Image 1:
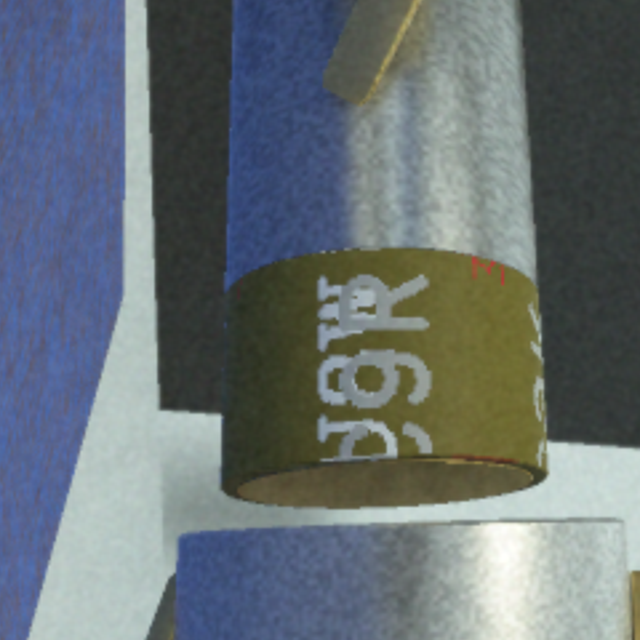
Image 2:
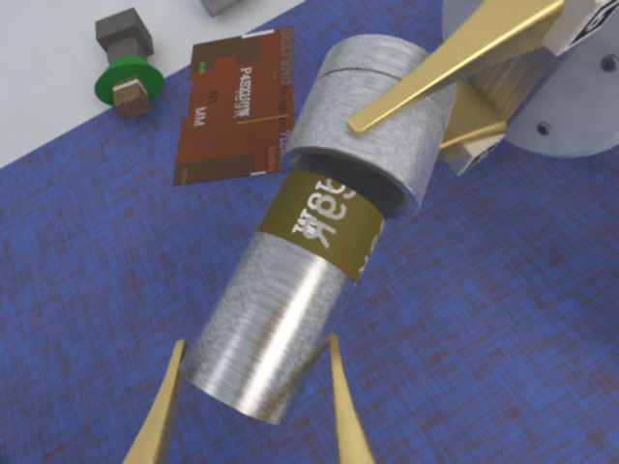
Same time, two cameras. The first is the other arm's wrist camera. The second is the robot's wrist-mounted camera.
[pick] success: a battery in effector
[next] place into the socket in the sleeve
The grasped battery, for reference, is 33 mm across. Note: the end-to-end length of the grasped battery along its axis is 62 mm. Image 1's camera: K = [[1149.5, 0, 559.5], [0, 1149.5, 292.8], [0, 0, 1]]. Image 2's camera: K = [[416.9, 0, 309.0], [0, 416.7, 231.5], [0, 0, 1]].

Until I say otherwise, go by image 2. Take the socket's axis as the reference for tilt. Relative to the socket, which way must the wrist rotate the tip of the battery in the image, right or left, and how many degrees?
Left, 6 degrees

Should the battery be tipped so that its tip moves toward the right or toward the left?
Its tip should move toward the left.

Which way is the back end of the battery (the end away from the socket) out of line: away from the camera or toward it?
Away from the camera

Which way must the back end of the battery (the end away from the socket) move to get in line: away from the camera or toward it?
Toward it

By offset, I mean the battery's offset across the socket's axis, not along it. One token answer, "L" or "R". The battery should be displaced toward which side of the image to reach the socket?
R

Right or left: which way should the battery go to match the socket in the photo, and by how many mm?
Right, 2 mm

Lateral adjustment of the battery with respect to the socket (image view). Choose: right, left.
Right

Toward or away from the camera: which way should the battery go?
Toward the camera

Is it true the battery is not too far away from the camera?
No

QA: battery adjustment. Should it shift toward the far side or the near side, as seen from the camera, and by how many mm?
Near side, 2 mm
